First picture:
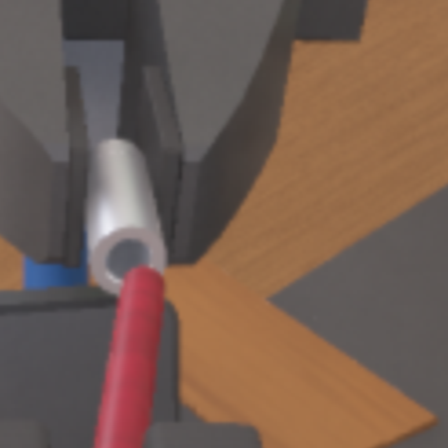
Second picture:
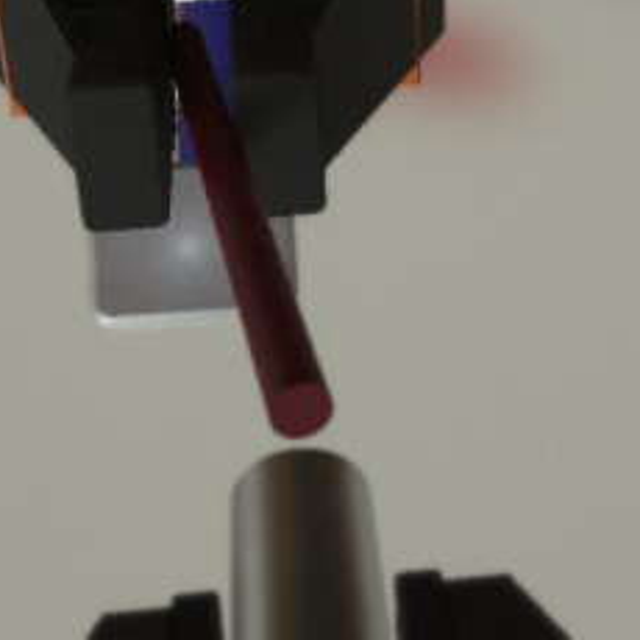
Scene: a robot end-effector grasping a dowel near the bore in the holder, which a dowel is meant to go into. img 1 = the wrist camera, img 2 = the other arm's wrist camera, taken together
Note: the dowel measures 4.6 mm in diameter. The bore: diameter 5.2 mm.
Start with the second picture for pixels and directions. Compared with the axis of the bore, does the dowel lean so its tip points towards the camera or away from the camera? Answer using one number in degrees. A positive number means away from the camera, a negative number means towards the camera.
-1
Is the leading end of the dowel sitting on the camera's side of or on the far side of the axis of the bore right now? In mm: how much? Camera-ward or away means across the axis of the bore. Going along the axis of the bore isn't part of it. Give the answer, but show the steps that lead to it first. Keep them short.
The second picture: tip at [301, 412], bore at [300, 503]
The first picture: tip at [143, 287], bore at [128, 261]
Let g be the gap along the axis, d the offset away from the second picture's camera, and s the offset to the right in the second picture
s ≈ 0.5 mm
In the second picture it looks 5.7 mm out along the axis: 0.71 g - 0.7 d = 5.7
In the first picture it looks 2.9 mm out along the axis: 0.47 g - 0.86 d + 0.21 s = 2.9
Solving: g = 10.5 mm, d = 2.5 mm
Answer: 2.5 mm to the far side
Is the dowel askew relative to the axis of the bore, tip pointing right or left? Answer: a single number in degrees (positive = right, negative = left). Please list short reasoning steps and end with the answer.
Tip at [301, 412]
50 mm back along its center line: [201, 99]
If it were straight, that would be at [274, 83]
The difference has a component of 73.3 px left
At about 9.35 px/mm, that's 73.3 / 9.35 = 7.8 mm
Its rear end leans asin(7.8 / 50) = 9° that way, so its tip points right
Answer: +9
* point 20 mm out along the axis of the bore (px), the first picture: [144, 355]
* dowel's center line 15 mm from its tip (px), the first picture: [133, 359]
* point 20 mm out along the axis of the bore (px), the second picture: [285, 297]
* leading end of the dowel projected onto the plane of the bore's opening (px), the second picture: [311, 535]
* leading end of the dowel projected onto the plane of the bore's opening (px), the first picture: [135, 240]
